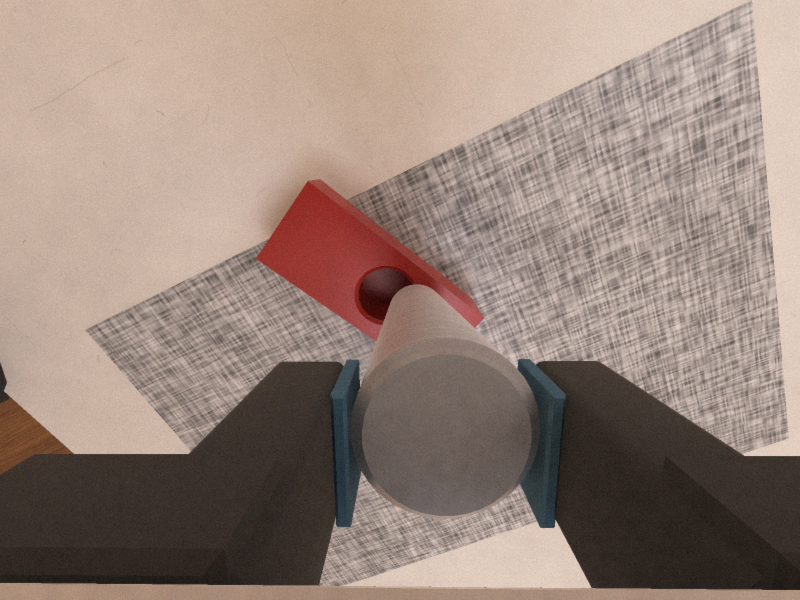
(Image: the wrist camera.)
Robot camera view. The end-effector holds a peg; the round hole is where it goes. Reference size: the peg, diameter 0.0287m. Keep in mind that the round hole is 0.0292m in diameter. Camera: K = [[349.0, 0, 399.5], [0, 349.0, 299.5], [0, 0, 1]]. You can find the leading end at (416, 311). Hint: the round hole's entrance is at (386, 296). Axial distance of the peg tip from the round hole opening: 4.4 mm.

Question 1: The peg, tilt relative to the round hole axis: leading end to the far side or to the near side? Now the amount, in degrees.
Far side, 14 degrees

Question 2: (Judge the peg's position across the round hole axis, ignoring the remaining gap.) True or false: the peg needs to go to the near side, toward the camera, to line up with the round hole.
True

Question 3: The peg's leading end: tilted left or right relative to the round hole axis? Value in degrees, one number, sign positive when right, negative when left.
1

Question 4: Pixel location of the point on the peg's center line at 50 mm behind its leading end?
(421, 330)

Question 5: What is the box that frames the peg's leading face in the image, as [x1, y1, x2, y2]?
[392, 288, 440, 335]

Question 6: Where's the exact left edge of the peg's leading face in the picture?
(392, 313)

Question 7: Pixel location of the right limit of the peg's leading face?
(440, 310)

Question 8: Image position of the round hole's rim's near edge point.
(384, 269)

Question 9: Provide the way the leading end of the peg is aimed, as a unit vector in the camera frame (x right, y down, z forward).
[0.01, -0.11, 0.99]

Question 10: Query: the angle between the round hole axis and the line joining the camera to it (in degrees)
20 degrees

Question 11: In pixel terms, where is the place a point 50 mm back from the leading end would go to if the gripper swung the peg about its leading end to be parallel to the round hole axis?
(424, 361)

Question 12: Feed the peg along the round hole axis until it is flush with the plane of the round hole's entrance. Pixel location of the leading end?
(416, 308)
